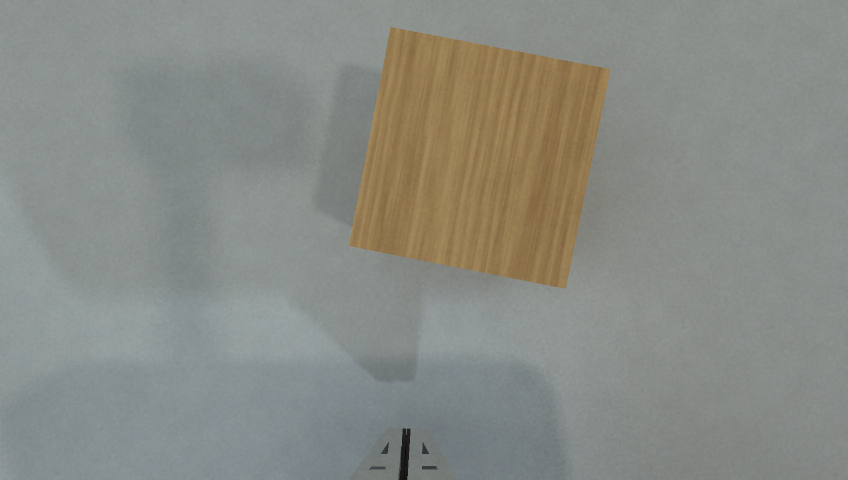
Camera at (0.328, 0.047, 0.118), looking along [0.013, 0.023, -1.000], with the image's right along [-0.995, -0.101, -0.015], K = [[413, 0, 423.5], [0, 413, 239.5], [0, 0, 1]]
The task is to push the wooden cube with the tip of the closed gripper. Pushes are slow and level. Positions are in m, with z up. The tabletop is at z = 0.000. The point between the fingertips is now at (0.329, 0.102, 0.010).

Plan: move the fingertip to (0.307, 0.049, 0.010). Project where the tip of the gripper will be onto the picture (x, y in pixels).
(511, 247)

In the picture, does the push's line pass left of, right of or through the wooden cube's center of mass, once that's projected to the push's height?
Right of it

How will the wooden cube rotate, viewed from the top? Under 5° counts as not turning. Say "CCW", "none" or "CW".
CCW
